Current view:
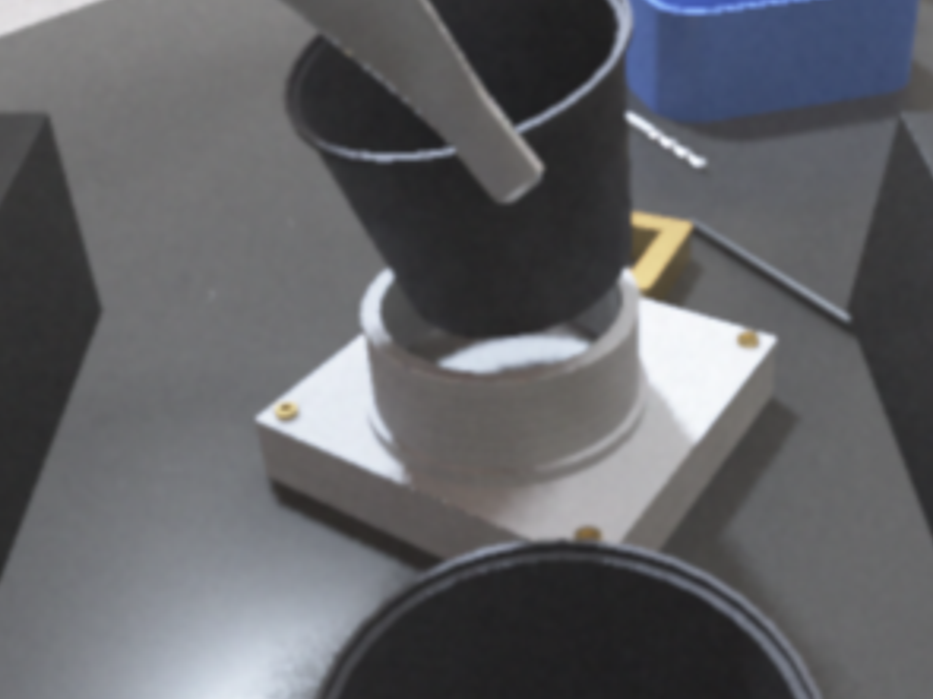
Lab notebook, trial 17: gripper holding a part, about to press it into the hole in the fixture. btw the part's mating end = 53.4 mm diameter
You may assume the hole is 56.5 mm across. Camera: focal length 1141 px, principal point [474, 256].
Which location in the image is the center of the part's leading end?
[515, 253]
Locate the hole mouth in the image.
[500, 298]
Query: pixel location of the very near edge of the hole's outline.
[503, 371]
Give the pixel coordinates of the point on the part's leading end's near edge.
[526, 335]
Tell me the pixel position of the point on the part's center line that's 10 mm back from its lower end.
[505, 220]
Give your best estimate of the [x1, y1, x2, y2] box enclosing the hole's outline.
[378, 238, 622, 370]
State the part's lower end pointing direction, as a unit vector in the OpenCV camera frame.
[0.25, 0.73, 0.64]
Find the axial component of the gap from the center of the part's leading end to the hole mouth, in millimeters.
11.5
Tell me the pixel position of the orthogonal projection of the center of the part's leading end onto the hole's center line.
[497, 256]
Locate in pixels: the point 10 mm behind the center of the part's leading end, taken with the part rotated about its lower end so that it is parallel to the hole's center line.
[513, 214]
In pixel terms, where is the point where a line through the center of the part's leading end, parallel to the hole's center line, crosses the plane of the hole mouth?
[518, 295]
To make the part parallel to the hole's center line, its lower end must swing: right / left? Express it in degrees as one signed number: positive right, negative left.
-10
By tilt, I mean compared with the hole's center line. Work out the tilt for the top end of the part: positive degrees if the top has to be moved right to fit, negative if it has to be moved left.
+10°
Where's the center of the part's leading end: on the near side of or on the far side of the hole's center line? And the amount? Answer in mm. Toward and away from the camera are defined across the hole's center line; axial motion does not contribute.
0.8 mm to the far side
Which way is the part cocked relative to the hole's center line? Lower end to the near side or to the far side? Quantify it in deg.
11° to the far side
